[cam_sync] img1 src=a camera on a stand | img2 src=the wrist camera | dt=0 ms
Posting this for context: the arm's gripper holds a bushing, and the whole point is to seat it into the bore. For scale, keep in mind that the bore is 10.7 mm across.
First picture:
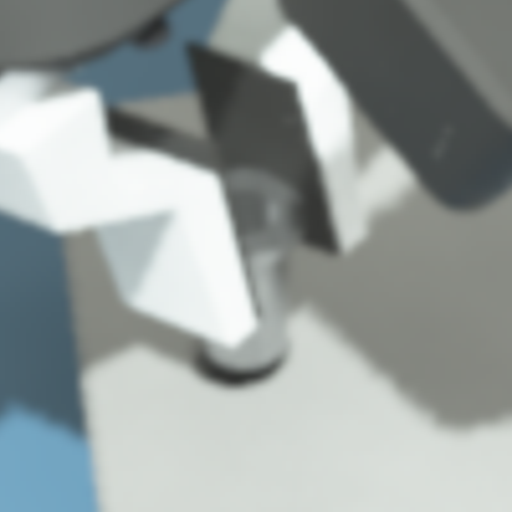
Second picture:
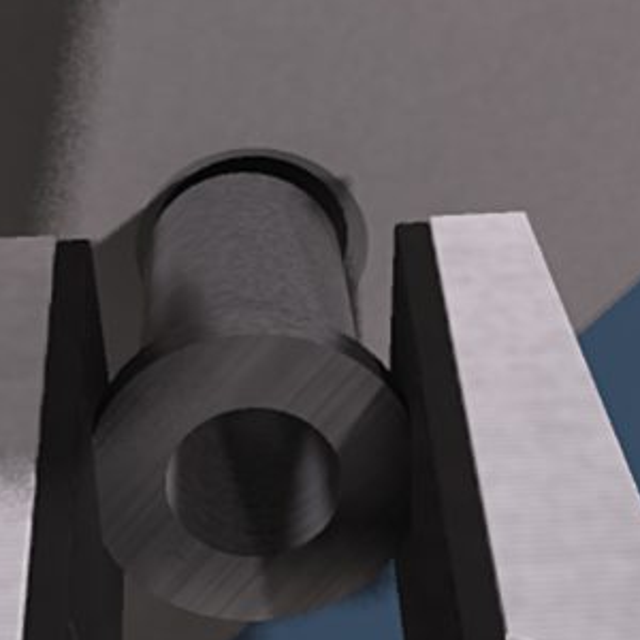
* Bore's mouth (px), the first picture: (238, 352)
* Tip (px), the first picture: (245, 336)
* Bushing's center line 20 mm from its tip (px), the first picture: (245, 221)
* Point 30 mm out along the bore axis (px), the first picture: (211, 162)
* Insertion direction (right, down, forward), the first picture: [0.02, 0.69, 0.73]
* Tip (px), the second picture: (243, 263)
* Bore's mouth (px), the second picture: (251, 250)
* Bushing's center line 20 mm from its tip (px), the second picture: (253, 464)
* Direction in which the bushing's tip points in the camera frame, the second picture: [-0.01, -0.45, 0.89]
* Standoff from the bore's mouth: 2.7 mm
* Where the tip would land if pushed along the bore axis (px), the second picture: (241, 236)
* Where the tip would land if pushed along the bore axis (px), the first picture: (247, 353)
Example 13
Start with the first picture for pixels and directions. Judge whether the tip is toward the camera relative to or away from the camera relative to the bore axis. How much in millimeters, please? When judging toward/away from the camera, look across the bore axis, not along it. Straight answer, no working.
Toward, 0.3 mm
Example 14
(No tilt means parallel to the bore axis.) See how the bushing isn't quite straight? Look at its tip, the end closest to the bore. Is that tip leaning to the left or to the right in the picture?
Left
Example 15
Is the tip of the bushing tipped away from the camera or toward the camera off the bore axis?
Away
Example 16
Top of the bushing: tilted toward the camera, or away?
Toward
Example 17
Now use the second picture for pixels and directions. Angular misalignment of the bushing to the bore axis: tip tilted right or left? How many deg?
0 deg
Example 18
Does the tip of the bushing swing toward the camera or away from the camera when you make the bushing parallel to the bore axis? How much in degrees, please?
Toward, 8 deg
